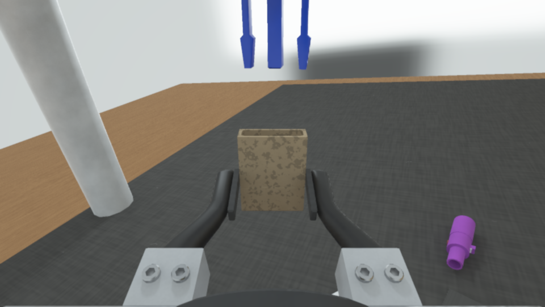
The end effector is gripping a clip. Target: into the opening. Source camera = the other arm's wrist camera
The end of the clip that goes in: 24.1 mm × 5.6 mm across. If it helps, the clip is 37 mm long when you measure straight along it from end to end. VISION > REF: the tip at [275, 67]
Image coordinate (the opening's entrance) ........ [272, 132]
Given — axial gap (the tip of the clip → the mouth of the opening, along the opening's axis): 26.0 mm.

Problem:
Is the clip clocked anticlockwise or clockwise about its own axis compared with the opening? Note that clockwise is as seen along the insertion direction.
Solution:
clockwise
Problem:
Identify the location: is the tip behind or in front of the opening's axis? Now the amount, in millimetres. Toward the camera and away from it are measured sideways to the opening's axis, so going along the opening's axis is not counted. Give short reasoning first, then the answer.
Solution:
Tip at [275, 67], opening at [272, 132]
Gap along the axis ≈ 26.0 mm
Pushed straight in, it lands at [275, 136]
Its miss has a component of 3.4 px toward the viewer
Scale that way ≈ 0.91 px/mm
Offset = 3.4 / 0.91 = 3.7 mm
=> 3.7 mm in front
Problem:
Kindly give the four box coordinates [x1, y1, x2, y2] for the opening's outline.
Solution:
[240, 129, 304, 135]
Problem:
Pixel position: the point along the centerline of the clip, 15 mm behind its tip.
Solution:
[275, 20]
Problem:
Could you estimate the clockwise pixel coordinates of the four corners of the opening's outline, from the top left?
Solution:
[242, 129], [302, 129], [304, 135], [240, 135]
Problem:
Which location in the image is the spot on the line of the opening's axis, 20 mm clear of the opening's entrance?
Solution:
[272, 82]
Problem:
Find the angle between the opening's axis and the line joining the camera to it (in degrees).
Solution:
69
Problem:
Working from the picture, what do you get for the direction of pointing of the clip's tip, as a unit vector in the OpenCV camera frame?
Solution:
[0.01, 0.90, 0.43]
